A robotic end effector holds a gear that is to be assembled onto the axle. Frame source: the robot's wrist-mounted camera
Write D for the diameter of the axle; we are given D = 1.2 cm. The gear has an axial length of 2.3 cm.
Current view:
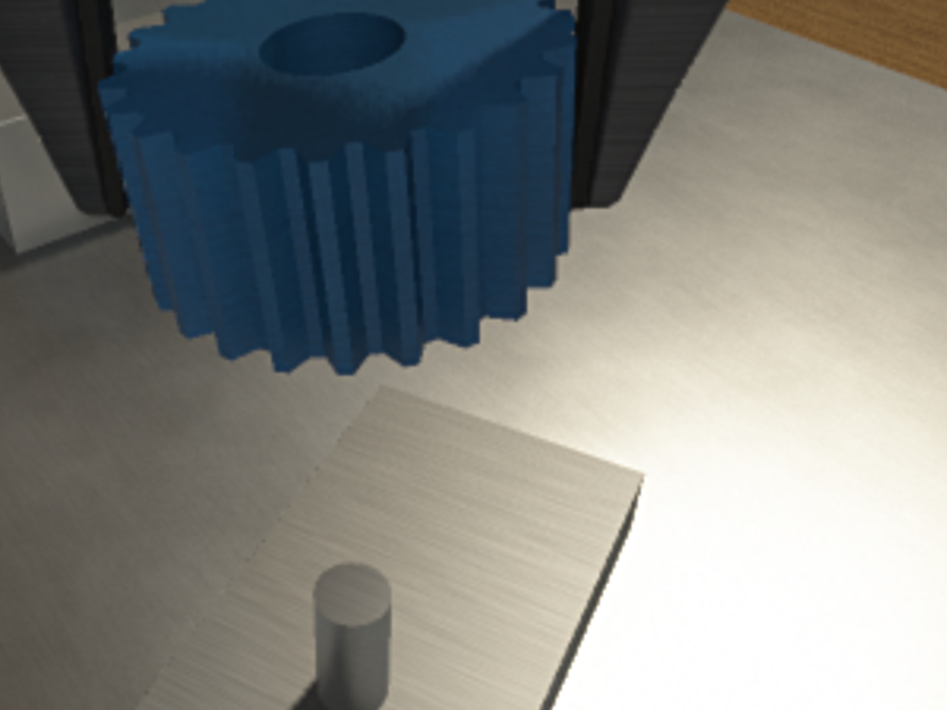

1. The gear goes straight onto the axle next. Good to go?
Not yet. Tilt the gear's top 5° to the right, pivoting on its lower end. Move the gear 3.3 mm further from the camera. Then push it straight on.
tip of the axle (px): [352, 593]
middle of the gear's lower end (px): [353, 238]
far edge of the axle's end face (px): [352, 562]
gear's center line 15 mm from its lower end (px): [340, 116]
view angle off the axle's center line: 38°
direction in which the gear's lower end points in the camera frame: [0.13, 0.77, 0.63]
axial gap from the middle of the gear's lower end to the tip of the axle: 66.6 mm
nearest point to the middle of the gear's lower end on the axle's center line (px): [351, 222]
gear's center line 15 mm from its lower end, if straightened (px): [353, 115]
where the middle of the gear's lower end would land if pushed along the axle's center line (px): [354, 611]
